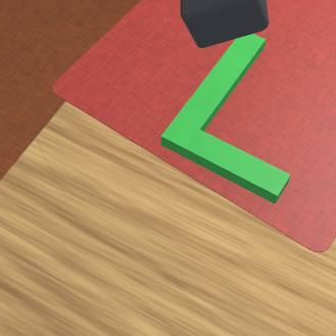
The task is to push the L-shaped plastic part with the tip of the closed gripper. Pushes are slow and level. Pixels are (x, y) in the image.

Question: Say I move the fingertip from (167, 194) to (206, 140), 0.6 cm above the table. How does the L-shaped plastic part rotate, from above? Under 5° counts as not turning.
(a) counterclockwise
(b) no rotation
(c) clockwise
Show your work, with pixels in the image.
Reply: In the image, it goes mostly up.
The center of mass is at (222, 116).
The push's line passes through the center of mass.
Pushing up, through the center of mass, slides it with almost no turn.
Answer: b
